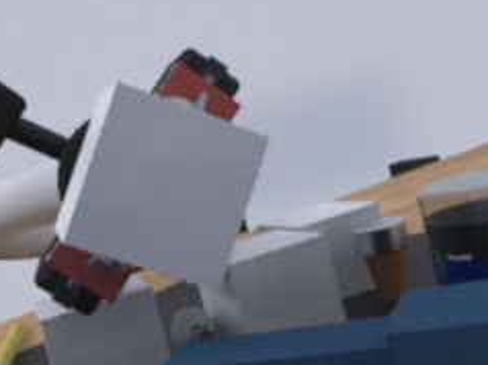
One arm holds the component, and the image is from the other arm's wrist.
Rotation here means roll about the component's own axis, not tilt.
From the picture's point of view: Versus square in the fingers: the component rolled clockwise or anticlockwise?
anticlockwise
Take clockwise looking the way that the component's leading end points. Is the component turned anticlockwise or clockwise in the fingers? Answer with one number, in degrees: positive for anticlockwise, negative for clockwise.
-15
